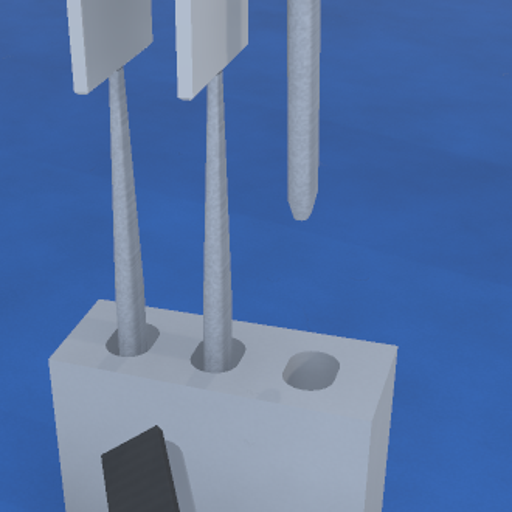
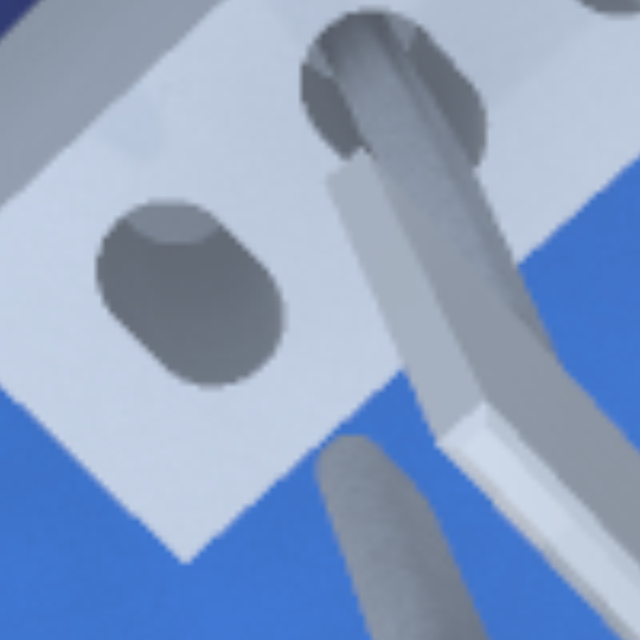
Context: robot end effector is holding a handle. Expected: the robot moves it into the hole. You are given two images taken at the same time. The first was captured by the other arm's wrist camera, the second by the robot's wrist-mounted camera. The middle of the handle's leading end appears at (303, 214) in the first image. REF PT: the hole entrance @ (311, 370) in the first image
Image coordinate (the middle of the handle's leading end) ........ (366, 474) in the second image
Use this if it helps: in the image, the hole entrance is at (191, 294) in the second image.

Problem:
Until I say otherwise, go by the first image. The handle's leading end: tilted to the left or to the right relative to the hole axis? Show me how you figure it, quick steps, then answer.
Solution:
Leading end at (303, 214)
30 mm back along its center line: (303, 55)
If it were straight, that would be at (309, 53)
The difference has a component of 5.2 px to the left
At about 6.16 px/mm, that's 5.2 / 6.16 = 0.8 mm
Its tail end leans asin(0.8 / 30) = 2° that way, so its leading end points to the right
Answer: right
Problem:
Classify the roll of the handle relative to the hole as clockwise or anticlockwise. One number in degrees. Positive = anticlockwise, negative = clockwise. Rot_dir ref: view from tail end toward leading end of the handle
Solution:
-1
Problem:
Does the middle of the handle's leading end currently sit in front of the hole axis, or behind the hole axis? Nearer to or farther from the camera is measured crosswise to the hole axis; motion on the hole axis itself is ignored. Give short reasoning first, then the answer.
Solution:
The first image: leading end at (303, 214), hole at (311, 370)
The second image: leading end at (366, 474), hole at (191, 294)
Let g be the gap along the axis, d the offset away from the first image's camera, and s the offset to the right in the first image
s ≈ -2.6 mm
In the first image it looks 28.6 mm out along the axis: 0.83 g + 0.56 d = 28.6
In the second image it looks 7.4 mm across the axis (right is positive): 0.67 d - 0.75 s = 7.4
Solving: g = 29.0 mm, d = 8.1 mm
Answer: behind
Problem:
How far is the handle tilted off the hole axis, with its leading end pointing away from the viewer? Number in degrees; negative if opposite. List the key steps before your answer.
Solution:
If it were straight, the handle would be seen about 65° from end-on
It's seen about 63° from end-on
Its tail end leans 65 - 63 = 2° toward the viewer, so its leading end points away from the viewer
Answer: 2
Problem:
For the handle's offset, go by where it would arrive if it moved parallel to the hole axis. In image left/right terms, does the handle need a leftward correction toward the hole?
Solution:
No
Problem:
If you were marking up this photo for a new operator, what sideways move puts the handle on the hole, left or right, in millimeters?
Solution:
Right, 2.6 mm
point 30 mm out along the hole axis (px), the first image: (317, 229)
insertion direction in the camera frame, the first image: [0.11, 0.86, 0.50]
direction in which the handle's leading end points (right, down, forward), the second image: [-0.21, -0.45, 0.87]
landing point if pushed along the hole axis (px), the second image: (314, 330)
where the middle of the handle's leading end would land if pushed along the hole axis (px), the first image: (298, 346)
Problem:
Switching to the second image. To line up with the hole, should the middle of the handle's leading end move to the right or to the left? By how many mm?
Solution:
7.2 mm left
